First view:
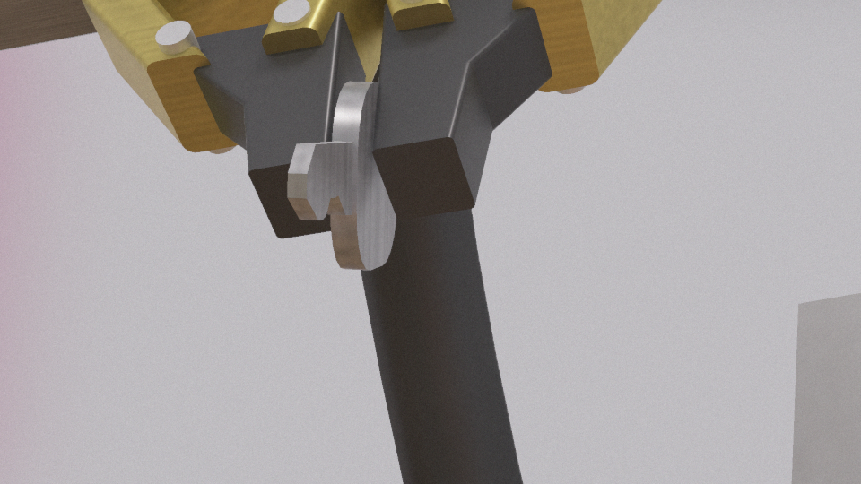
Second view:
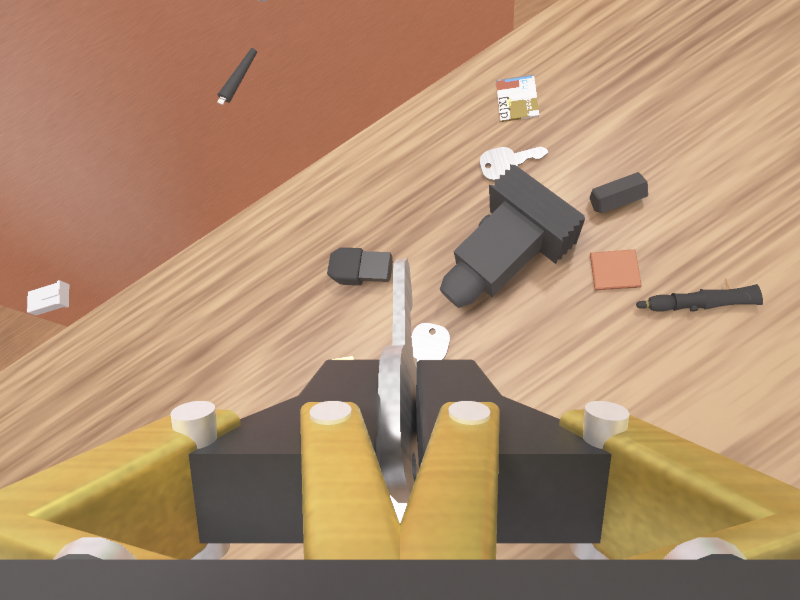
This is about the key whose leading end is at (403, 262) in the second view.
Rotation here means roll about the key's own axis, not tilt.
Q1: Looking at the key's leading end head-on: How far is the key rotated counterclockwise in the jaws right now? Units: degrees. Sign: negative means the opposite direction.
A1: -11
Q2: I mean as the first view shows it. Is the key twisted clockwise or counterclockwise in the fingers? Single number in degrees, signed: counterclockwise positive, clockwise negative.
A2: -11
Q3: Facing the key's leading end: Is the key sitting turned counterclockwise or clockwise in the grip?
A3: Clockwise
